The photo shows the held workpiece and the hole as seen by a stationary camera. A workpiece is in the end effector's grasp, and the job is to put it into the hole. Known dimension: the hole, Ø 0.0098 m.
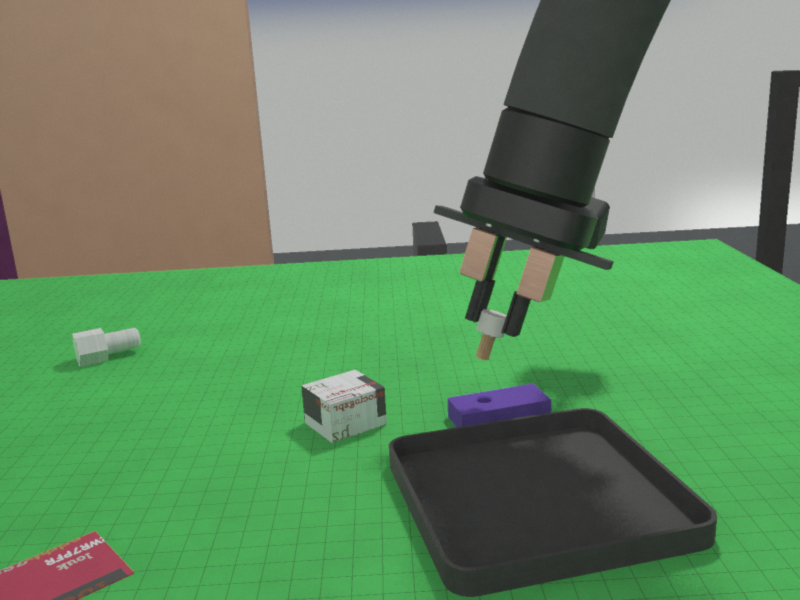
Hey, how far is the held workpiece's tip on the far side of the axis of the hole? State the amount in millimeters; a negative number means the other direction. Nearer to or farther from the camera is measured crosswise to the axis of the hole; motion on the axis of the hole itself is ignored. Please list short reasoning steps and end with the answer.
Bottom at [482, 357], hole at [484, 399]
Gap along the axis ≈ 31.6 mm
Pushed straight in, it lands at [483, 399]
Its miss has a component of 0.2 px away from the camera
Scale that way ≈ 0.59 px/mm
Offset = 0.2 / 0.59 = 0.3 mm
Answer: +0.3
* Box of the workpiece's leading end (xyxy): [475, 355, 488, 360]
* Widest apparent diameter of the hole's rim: 14 px
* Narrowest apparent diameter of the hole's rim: 6 px
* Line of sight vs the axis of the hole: 65°
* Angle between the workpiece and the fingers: 0°
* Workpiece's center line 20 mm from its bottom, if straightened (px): [481, 331]
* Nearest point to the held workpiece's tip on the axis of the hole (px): [483, 358]
